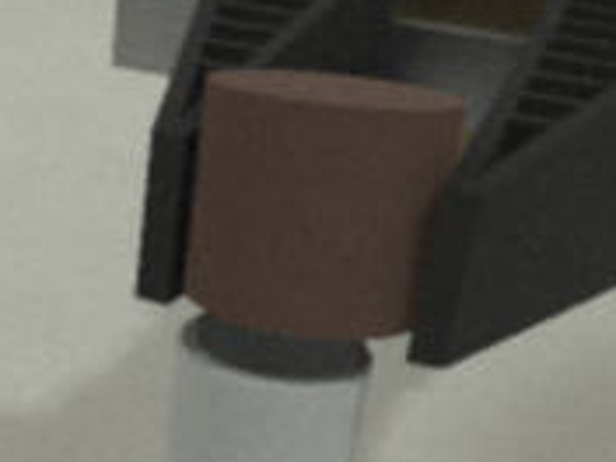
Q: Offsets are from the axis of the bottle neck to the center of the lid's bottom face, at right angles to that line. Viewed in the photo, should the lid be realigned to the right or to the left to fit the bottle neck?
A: Left

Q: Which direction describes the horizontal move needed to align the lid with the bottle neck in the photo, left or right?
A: Left

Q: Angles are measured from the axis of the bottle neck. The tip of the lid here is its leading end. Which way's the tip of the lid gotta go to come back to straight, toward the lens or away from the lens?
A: Away

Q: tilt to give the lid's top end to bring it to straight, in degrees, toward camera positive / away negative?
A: +6°

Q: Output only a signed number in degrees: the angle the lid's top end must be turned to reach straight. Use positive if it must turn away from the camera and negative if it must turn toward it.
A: -6
